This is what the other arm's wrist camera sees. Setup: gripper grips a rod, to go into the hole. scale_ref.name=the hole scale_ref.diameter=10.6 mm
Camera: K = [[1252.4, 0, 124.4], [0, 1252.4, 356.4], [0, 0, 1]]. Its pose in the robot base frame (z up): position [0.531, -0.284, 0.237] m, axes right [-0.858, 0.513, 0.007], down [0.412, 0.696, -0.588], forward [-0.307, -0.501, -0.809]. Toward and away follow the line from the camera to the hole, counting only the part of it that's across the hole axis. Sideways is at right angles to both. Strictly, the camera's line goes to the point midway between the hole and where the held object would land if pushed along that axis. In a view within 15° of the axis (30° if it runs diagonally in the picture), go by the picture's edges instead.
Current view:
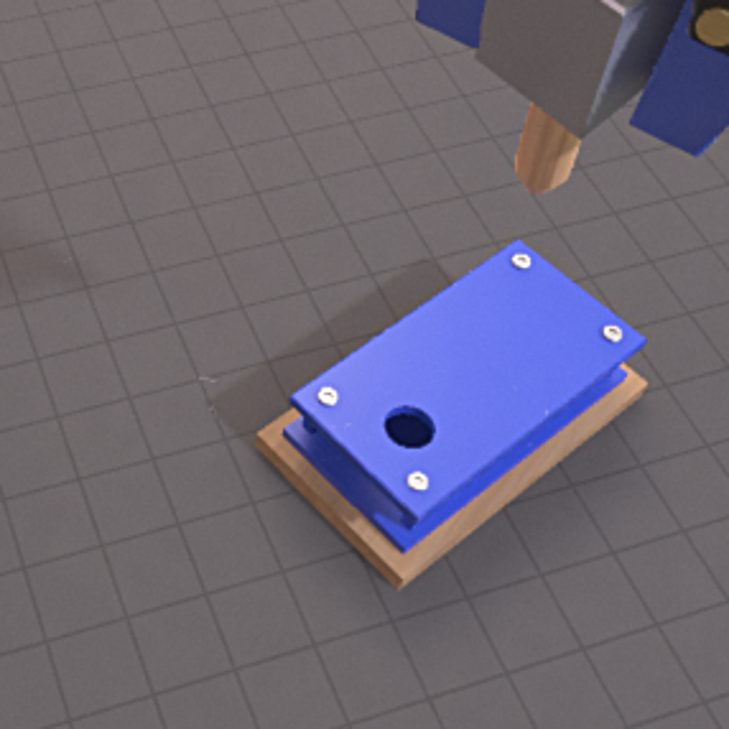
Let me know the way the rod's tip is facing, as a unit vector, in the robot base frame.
[-0.19, -0.08, -0.98]

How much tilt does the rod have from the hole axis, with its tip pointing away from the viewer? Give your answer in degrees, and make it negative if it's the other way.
12

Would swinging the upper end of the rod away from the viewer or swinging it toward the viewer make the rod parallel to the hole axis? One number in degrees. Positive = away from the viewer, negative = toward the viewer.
12

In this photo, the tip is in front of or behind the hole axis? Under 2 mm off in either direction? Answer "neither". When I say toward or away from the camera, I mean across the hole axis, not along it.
behind

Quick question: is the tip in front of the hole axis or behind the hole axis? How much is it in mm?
behind, 3.5 mm

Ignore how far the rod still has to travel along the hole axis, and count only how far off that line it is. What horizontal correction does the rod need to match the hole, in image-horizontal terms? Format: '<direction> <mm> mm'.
left 6.0 mm

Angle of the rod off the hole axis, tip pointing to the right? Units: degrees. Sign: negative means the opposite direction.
2

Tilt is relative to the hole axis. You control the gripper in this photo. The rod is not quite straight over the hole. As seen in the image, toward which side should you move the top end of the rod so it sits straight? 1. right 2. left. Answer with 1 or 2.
1

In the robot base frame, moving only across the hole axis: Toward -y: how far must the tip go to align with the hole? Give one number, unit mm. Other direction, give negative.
2.9
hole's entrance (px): (409, 427)
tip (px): (536, 184)
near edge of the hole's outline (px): (402, 447)
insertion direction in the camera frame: [-0.01, 0.59, 0.81]
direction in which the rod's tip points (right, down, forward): [0.12, 0.44, 0.89]
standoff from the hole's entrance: 70.6 mm
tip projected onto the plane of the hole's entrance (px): (442, 424)
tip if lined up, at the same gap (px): (494, 187)
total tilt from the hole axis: 12°
